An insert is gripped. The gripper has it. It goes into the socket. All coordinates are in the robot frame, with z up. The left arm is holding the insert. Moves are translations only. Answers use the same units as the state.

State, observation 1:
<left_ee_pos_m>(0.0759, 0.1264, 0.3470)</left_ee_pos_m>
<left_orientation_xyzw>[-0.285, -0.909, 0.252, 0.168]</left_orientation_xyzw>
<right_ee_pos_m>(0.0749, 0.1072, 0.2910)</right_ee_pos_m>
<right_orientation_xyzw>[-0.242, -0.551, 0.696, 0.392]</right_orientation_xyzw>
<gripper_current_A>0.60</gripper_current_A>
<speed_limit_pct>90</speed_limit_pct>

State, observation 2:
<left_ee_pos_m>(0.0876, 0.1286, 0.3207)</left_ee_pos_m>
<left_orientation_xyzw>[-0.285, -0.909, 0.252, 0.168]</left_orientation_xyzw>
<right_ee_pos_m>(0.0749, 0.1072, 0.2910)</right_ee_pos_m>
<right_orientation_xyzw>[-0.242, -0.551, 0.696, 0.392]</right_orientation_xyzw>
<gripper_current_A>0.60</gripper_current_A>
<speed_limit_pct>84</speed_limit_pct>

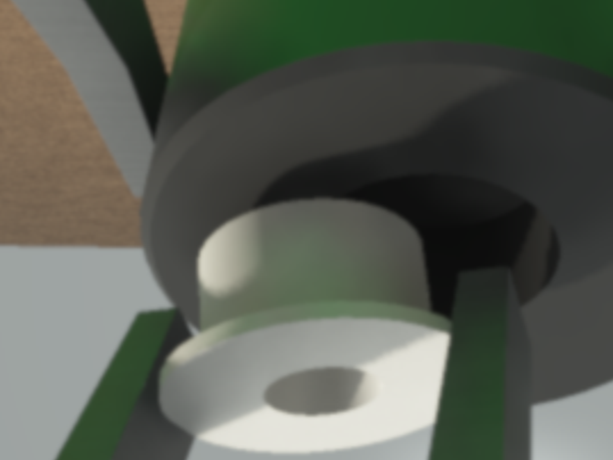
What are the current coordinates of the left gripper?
(0.0876, 0.1286, 0.3207)
